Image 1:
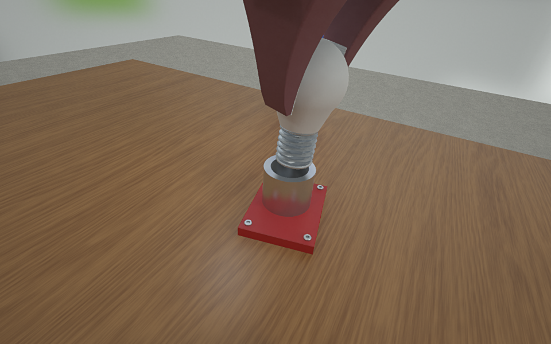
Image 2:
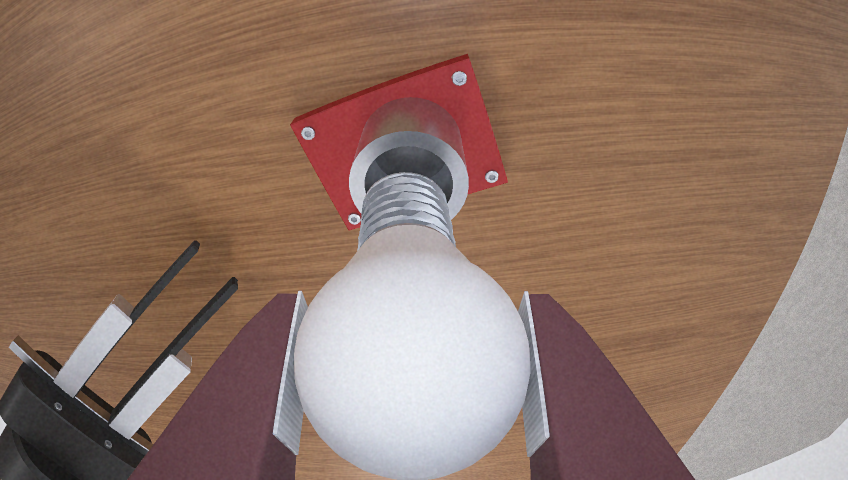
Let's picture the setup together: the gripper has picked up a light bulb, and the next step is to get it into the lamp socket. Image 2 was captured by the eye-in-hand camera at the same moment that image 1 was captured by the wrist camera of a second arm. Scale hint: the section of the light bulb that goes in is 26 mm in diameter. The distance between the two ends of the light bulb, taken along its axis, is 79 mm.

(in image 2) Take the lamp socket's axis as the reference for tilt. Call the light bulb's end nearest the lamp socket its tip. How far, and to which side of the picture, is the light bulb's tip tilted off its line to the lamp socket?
3° to the left

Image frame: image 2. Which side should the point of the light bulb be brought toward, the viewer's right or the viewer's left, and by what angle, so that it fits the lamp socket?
The viewer's right, 3°

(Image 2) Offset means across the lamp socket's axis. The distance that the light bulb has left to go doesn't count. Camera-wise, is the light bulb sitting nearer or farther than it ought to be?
farther

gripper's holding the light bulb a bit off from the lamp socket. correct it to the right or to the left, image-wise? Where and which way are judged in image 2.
to the right
